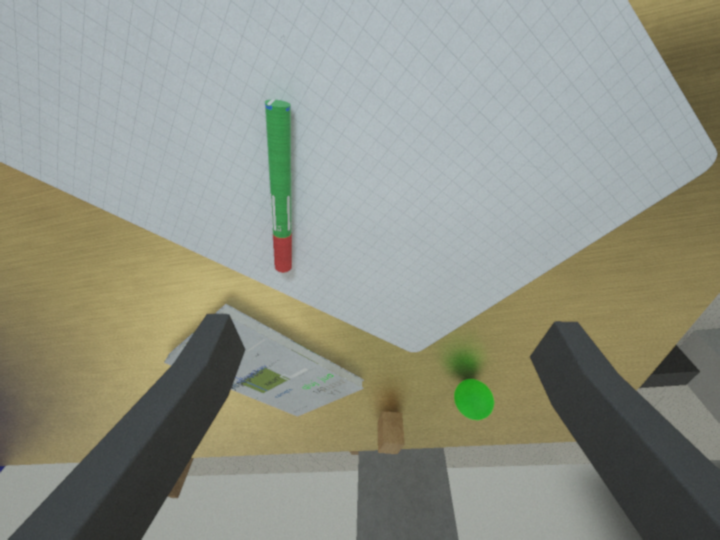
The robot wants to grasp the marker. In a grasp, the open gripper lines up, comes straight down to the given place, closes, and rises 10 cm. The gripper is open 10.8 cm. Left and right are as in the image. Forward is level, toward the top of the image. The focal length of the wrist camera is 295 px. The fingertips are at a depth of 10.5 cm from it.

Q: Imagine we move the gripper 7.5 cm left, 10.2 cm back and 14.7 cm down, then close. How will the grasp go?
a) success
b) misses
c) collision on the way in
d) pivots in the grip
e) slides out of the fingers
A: a
